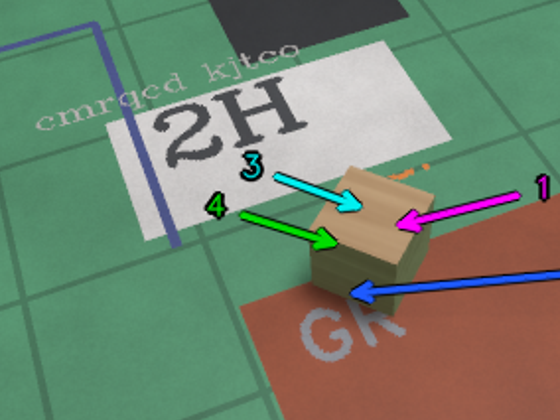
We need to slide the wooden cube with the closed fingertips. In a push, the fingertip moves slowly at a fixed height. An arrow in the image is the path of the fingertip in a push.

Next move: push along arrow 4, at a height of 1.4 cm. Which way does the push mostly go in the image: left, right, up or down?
right

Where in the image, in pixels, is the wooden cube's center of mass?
(371, 241)

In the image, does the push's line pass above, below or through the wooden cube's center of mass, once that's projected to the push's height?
Below it

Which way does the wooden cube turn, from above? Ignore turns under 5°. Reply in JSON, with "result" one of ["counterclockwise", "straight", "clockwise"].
{"result": "counterclockwise"}
